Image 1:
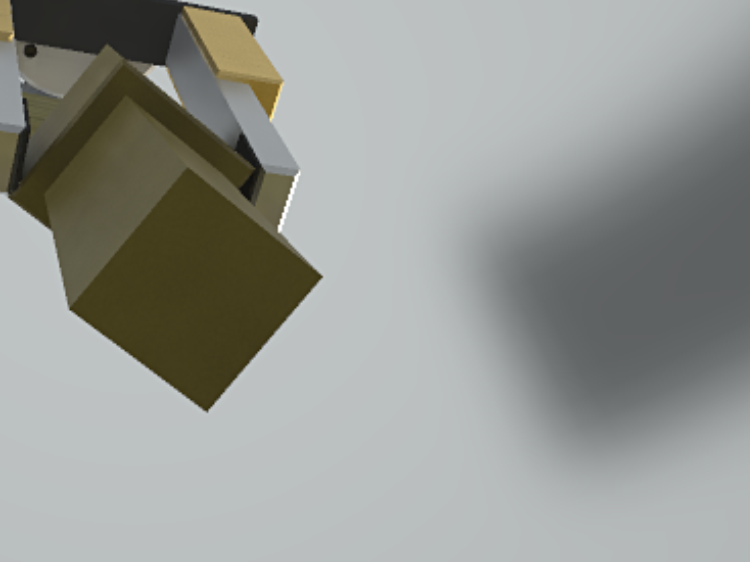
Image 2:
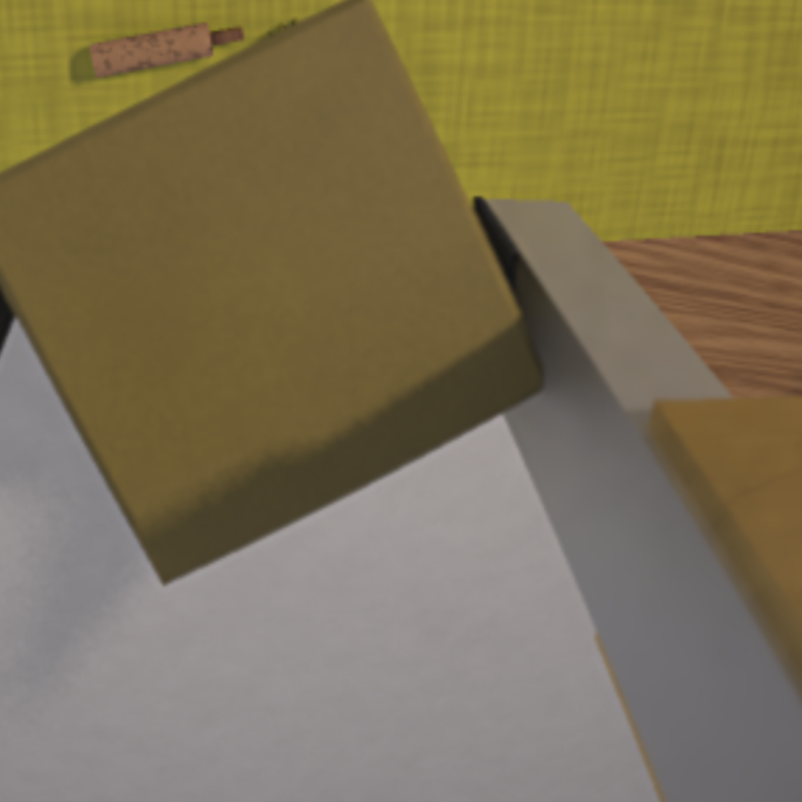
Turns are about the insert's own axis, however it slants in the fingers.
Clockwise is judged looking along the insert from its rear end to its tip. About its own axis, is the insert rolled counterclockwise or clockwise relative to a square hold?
counterclockwise

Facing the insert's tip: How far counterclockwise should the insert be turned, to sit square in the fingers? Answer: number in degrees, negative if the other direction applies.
29
